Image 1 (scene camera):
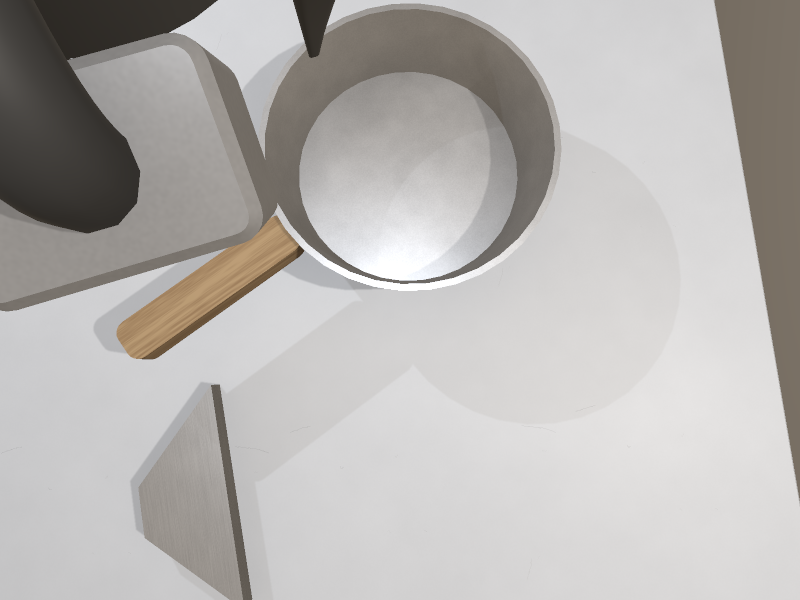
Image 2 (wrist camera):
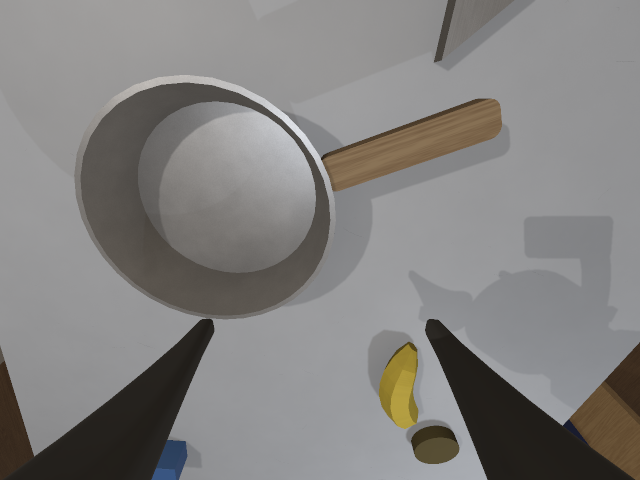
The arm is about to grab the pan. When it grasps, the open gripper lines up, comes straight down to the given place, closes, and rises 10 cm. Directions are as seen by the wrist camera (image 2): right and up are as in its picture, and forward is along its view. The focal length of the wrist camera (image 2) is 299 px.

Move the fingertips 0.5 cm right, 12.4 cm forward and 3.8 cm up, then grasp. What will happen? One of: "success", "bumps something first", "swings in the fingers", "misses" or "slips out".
swings in the fingers
